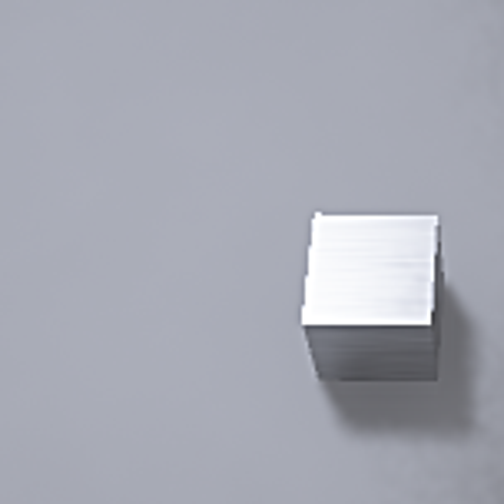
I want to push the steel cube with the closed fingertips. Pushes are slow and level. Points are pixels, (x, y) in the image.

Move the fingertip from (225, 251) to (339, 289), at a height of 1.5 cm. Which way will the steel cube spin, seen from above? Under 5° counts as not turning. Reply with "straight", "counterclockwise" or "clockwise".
straight

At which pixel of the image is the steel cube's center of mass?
(377, 299)
